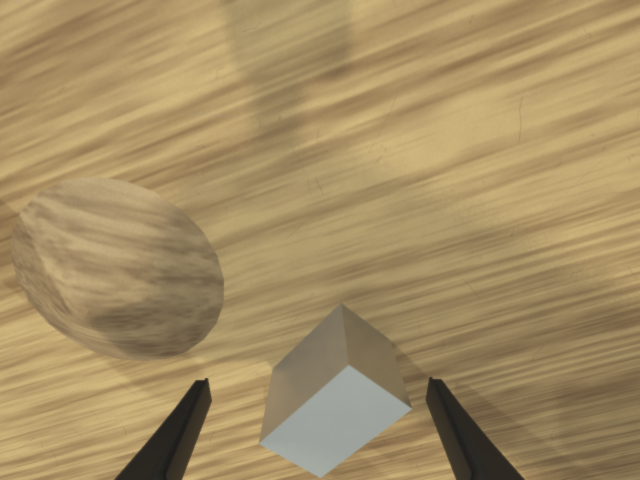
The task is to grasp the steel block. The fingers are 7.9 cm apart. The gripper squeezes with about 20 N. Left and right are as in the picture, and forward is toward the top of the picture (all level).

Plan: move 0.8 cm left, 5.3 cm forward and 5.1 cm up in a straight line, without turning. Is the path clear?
Yes
